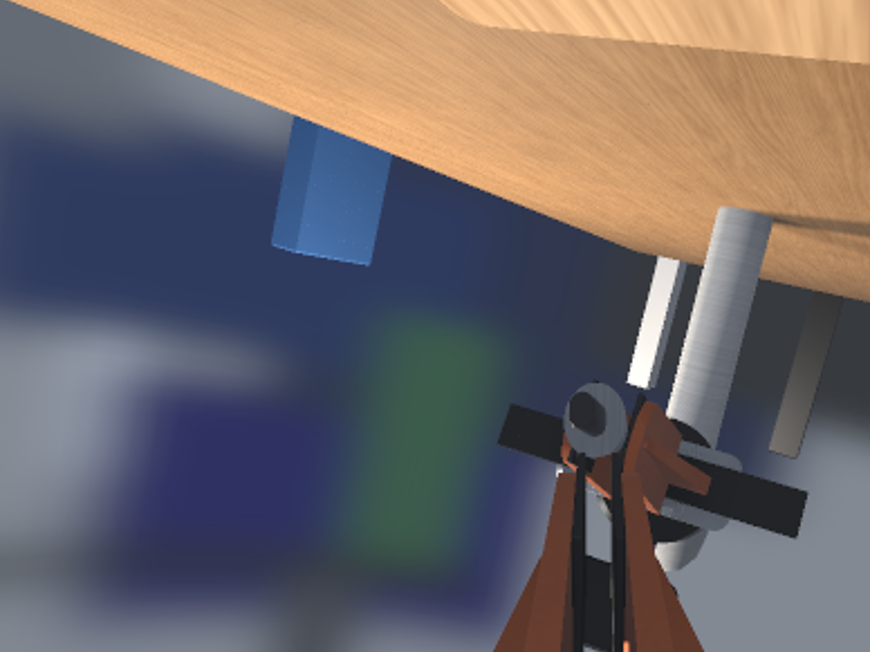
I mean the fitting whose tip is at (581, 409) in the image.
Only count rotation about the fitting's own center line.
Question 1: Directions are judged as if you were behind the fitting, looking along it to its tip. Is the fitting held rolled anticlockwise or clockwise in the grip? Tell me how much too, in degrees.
16° clockwise
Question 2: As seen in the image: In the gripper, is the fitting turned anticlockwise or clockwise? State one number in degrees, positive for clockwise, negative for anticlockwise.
-16
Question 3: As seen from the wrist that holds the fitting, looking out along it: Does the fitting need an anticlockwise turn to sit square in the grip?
yes
